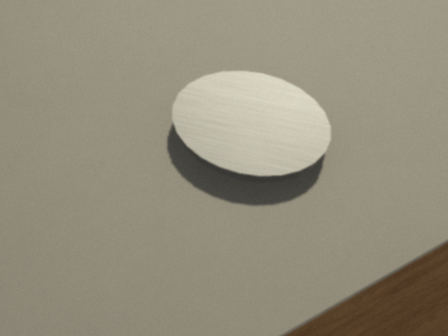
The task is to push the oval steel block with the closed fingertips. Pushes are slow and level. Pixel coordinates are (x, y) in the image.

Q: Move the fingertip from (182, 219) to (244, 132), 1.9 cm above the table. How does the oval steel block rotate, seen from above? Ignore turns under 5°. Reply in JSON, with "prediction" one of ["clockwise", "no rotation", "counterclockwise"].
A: {"prediction": "no rotation"}

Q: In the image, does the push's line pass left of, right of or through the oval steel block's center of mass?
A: Through it

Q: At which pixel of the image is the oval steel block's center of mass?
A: (250, 127)
